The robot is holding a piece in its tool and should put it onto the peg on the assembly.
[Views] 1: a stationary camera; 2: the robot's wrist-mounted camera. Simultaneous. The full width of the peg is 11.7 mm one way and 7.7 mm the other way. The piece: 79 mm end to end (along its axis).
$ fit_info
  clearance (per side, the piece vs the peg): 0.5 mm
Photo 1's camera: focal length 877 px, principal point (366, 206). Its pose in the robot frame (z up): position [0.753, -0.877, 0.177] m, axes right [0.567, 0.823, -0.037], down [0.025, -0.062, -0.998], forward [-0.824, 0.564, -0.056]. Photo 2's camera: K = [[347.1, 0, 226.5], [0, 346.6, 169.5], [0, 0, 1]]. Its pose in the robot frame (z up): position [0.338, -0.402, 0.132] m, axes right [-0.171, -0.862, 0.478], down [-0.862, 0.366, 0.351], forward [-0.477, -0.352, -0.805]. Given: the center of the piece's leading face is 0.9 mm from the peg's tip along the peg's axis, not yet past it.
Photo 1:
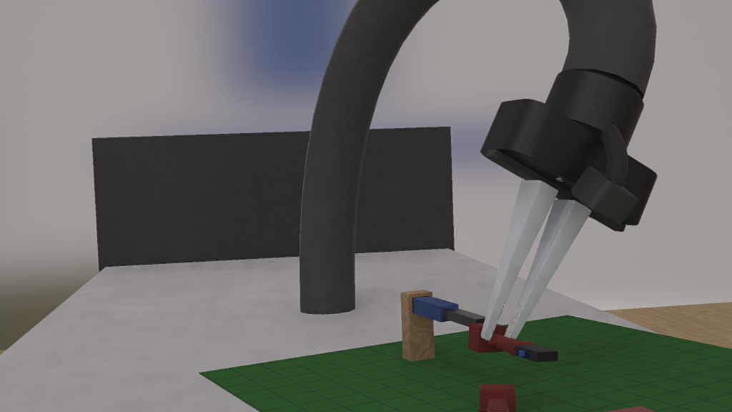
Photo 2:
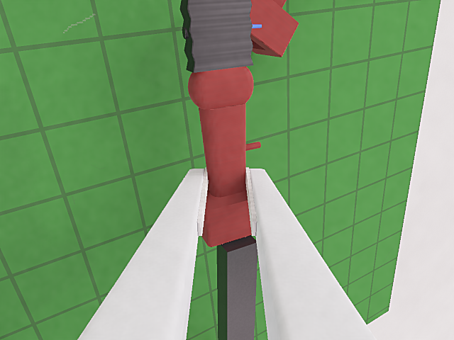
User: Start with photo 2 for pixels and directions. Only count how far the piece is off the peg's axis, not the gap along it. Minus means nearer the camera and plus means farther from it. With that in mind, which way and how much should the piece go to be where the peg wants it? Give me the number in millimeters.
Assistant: -9.0 mm

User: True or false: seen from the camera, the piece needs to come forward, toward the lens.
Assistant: True

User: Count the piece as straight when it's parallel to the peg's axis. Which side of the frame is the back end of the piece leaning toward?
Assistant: Left

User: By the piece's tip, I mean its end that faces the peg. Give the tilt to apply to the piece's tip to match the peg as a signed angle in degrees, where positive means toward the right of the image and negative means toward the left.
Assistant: -3°

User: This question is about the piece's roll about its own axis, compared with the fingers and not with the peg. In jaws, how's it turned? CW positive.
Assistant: -23°

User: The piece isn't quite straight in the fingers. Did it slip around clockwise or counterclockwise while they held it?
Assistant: It slipped around counterclockwise, 23 degrees.

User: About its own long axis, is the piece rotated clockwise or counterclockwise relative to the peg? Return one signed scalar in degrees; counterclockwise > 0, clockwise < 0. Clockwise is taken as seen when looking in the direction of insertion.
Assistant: -5

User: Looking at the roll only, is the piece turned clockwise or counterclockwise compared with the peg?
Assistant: clockwise

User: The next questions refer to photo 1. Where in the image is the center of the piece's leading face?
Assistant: (481, 335)

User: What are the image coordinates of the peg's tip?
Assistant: (482, 323)

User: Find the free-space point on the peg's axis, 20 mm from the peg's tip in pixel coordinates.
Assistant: (497, 327)

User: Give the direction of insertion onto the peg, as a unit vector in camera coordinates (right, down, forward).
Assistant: [-0.40, -0.04, 0.92]

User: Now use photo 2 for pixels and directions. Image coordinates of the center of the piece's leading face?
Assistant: (230, 224)

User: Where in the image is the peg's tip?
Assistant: (237, 241)

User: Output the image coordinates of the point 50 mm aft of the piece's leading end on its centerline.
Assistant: (221, 83)

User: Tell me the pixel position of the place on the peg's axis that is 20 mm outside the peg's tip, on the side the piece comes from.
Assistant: (238, 187)

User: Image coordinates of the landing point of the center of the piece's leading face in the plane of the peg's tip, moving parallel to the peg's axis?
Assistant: (230, 226)

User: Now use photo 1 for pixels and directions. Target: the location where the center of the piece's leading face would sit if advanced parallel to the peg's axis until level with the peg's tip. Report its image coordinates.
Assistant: (480, 335)
